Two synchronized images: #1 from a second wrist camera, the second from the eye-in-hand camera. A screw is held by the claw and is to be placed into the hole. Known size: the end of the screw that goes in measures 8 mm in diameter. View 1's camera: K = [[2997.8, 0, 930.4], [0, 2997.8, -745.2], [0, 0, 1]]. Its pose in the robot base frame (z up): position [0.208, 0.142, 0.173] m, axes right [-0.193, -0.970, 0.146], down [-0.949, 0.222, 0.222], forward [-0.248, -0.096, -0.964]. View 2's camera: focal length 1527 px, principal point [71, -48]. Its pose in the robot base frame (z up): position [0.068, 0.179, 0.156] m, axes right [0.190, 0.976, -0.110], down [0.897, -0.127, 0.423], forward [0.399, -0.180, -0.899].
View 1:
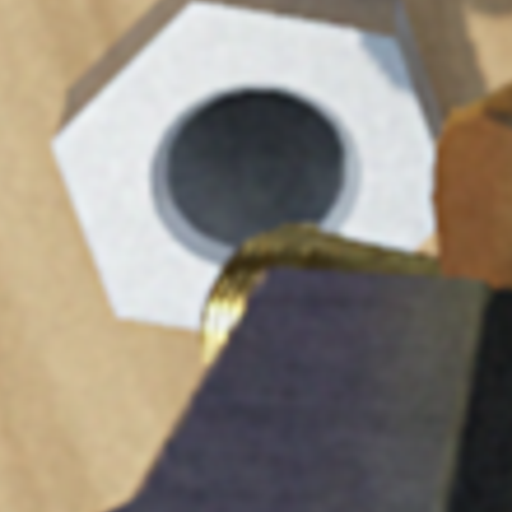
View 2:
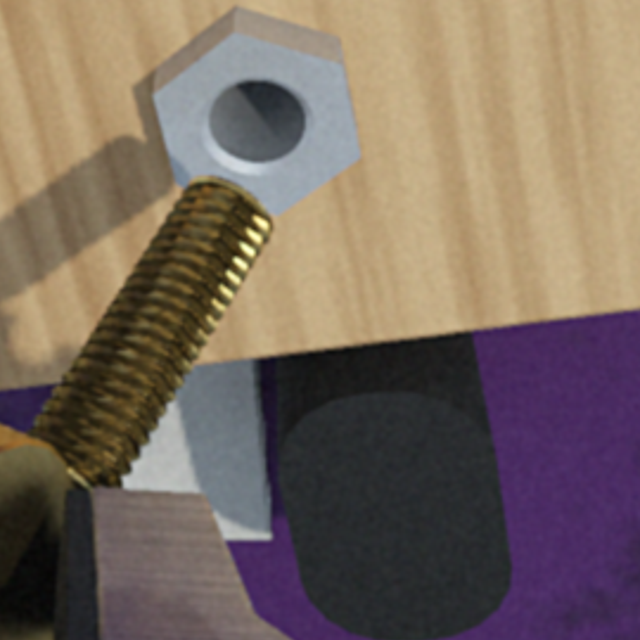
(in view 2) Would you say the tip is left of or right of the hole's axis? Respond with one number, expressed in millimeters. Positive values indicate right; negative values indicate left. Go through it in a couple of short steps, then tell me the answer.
Tip at [231, 206], hole at [257, 126]
Gap along the axis ≈ 12.2 mm
Pushed straight in, it lands at [233, 125]
Its miss has a component of 23.4 px left
Scale that way ≈ 11.58 px/mm
Offset = 23.4 / 11.58 = 2.0 mm
Answer: -2.0

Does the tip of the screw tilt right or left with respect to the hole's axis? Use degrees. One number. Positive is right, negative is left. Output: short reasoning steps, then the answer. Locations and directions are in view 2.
Tip at [231, 206]
30 mm back along its center line: [30, 530]
If it were straight, that would be at [223, 482]
The difference has a component of 203.0 px left
At about 15.22 px/mm, that's 203.0 / 15.22 = 13.3 mm
Its tail end leans asin(13.3 / 30) = 26° that way, so its tip points right
Answer: 26

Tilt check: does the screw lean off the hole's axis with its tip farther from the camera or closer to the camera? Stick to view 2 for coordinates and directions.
closer
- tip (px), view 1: [283, 319]
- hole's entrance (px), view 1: [255, 177]
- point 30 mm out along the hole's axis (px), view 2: [256, 354]
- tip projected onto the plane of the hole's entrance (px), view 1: [299, 173]

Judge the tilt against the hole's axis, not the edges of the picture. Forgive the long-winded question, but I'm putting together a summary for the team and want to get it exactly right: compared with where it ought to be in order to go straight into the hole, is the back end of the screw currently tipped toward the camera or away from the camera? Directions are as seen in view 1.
Toward

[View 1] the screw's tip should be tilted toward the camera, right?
yes
